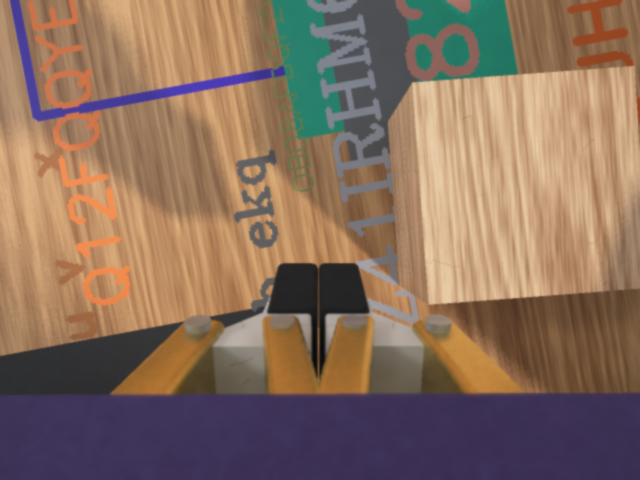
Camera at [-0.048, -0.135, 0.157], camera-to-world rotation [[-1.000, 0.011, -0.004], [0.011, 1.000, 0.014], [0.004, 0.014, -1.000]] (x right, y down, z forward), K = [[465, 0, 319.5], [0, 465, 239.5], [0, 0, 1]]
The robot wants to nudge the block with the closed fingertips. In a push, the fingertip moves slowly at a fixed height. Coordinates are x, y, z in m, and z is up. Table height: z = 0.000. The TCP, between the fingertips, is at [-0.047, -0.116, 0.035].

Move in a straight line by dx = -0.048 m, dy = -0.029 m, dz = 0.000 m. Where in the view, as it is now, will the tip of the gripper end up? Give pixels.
[501, 194]

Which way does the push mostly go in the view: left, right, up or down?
right

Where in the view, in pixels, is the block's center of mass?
[499, 192]

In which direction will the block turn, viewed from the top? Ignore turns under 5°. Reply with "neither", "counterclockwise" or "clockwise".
neither

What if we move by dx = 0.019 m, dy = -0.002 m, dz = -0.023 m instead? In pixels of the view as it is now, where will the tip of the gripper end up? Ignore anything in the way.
[258, 290]

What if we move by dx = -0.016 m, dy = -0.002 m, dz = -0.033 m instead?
[364, 284]

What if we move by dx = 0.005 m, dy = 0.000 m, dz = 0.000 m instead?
[300, 306]

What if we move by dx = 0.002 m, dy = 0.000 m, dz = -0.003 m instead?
[310, 304]

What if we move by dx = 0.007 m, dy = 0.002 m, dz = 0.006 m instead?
[290, 320]
